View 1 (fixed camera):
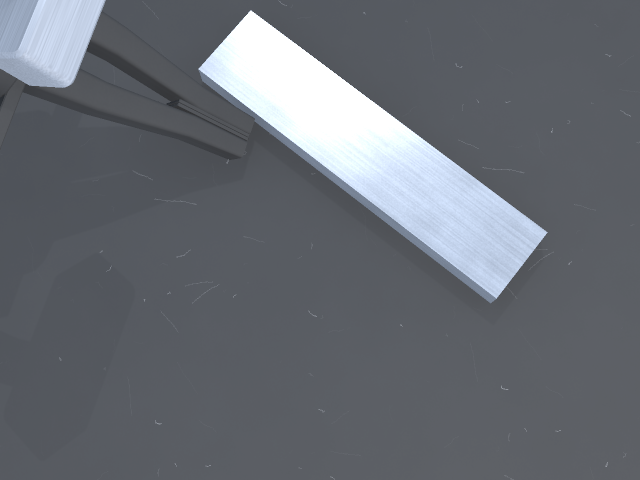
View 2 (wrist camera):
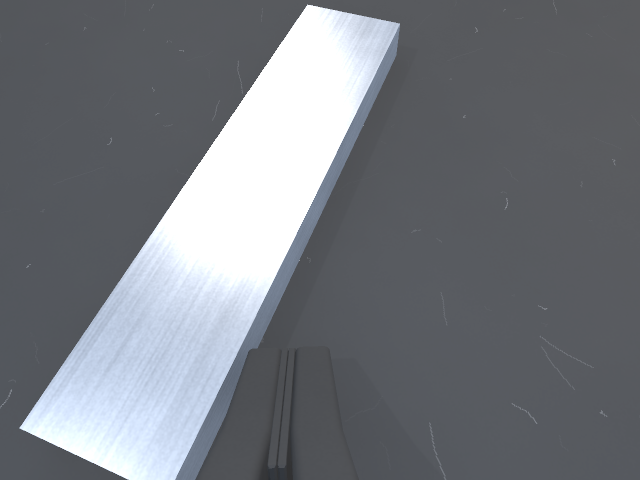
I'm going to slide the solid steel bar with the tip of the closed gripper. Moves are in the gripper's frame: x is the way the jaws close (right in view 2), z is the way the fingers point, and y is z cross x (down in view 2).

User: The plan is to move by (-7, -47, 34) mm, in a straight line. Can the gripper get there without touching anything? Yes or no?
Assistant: No
